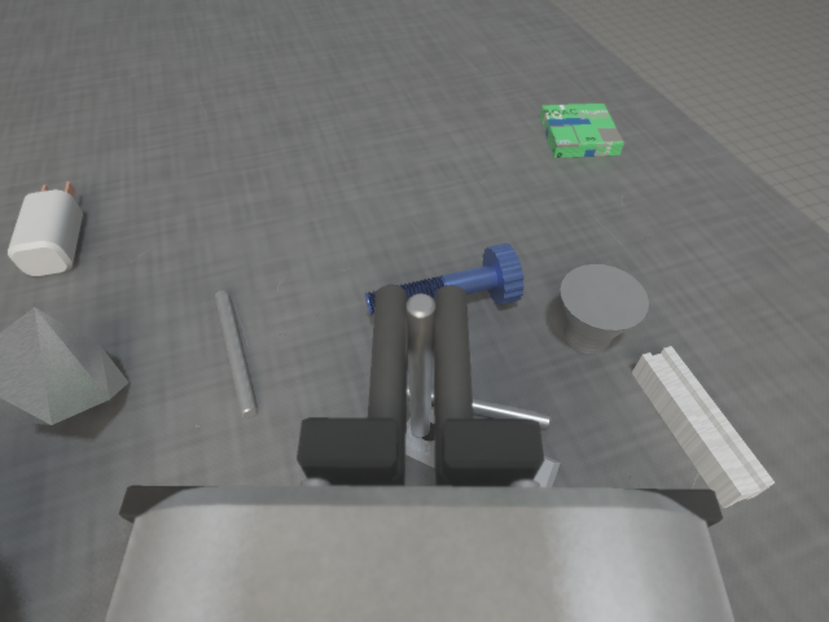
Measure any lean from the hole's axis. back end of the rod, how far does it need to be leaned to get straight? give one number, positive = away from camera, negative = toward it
+3°
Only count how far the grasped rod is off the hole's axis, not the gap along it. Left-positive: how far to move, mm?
-3.1 mm
